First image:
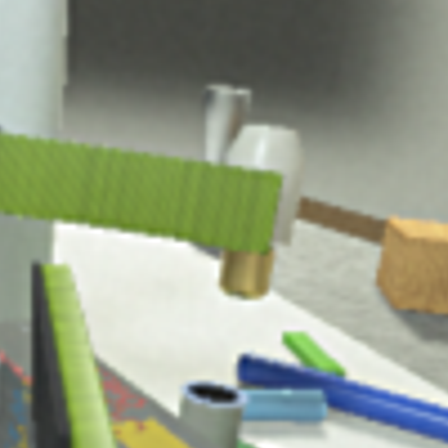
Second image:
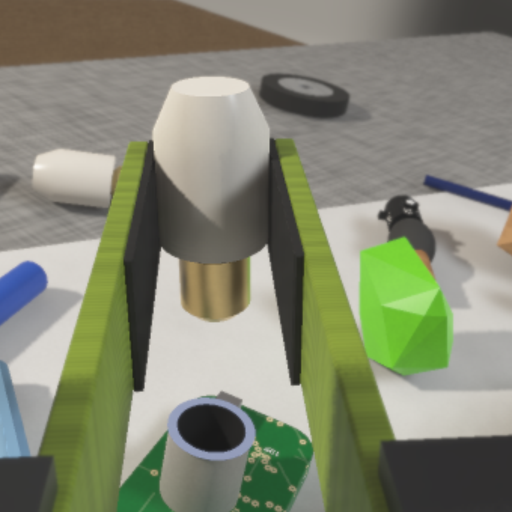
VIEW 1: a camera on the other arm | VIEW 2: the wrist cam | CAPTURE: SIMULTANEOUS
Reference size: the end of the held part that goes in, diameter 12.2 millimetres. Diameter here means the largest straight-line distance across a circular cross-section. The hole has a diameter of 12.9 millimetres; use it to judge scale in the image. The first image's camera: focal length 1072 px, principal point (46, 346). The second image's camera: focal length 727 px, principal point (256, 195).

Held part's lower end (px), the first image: (241, 297)
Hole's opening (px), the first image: (213, 393)
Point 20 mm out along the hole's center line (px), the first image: (226, 315)
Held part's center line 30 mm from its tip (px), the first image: (263, 171)
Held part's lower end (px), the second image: (215, 308)
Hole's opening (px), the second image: (211, 427)
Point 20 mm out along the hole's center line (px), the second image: (229, 338)
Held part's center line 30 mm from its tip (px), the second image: (211, 147)
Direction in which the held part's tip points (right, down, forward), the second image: [0.00, 0.92, 0.40]
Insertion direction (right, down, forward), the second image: [-0.18, 0.90, 0.39]
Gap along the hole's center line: 24 mm
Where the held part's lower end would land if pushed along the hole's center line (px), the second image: (195, 415)
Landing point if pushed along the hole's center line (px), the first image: (225, 391)
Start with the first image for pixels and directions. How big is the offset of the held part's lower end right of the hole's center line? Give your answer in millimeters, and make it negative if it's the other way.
+3
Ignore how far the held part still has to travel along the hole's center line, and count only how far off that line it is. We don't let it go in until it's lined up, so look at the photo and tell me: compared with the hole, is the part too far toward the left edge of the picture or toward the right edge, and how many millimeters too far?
Toward the right edge, 3 mm
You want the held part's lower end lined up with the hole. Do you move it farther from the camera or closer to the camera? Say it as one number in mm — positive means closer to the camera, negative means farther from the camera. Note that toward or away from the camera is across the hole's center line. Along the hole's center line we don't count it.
+3
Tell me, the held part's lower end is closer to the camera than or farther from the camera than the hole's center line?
Farther
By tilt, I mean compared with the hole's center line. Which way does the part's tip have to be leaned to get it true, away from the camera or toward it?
Away
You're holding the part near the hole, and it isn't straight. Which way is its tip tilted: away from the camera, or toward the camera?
toward
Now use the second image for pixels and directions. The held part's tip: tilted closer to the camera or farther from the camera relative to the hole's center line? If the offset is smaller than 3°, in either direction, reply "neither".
neither
